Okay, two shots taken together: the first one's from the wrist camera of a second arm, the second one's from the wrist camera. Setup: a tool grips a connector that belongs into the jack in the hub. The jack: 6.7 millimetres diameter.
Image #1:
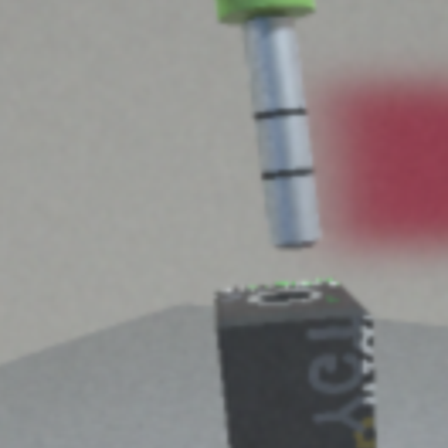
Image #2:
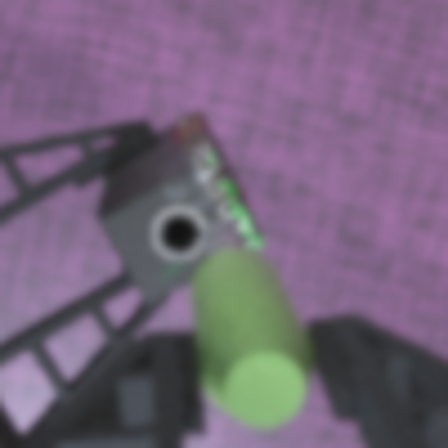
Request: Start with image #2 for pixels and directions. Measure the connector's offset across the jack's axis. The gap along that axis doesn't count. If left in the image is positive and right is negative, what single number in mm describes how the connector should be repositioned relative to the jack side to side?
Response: +6.2 mm
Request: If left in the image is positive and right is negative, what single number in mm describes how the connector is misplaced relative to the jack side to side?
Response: -6.2 mm
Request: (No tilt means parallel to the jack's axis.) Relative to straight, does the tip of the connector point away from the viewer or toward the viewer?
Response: away
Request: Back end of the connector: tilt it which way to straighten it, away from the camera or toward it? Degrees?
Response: Away from the camera, 2°
